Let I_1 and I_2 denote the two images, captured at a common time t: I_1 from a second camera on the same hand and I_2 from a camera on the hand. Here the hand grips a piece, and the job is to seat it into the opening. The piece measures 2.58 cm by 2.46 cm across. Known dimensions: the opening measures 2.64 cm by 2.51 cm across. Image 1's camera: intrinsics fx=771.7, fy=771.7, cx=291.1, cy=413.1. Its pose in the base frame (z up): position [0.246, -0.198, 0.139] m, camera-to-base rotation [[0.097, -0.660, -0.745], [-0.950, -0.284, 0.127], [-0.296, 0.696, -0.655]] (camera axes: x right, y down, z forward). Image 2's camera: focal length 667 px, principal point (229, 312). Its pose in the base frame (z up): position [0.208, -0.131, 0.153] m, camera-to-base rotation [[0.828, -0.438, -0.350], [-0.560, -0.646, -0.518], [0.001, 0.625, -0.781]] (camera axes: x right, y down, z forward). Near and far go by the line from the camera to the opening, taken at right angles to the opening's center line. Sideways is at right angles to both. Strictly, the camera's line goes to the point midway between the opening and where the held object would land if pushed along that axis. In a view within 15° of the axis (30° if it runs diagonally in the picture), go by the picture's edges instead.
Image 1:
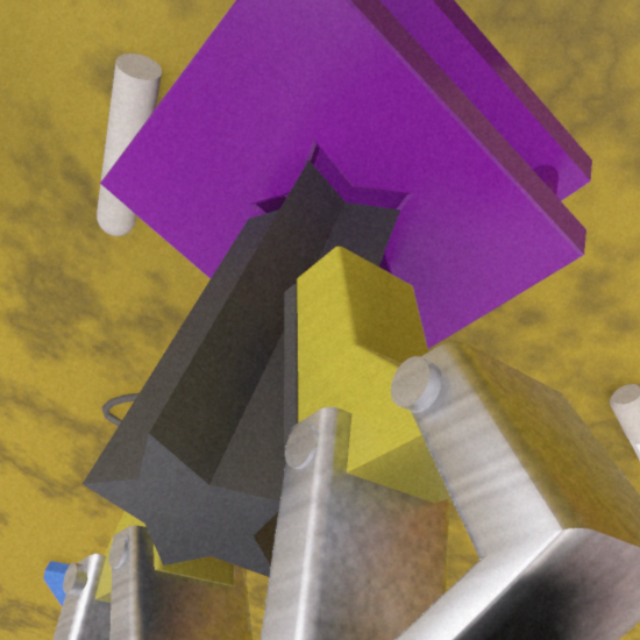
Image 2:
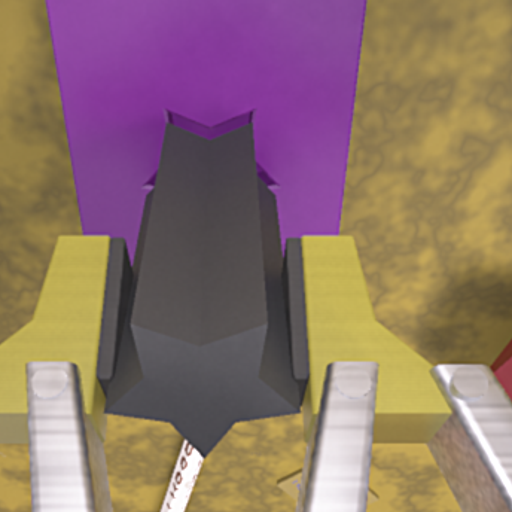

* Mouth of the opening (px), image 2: (210, 166)
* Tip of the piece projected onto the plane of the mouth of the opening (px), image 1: (333, 224)
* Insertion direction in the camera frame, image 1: [0.30, -0.70, 0.65]
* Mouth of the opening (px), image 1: (332, 224)
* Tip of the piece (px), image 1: (326, 237)
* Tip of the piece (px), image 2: (210, 176)
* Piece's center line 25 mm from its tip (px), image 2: (207, 246)
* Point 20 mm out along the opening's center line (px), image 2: (208, 218)
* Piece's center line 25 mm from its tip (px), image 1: (280, 333)

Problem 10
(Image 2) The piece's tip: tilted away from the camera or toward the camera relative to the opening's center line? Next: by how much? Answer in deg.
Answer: 0°
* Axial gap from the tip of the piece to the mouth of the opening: 3.9 mm
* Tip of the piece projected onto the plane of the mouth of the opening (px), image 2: (211, 167)
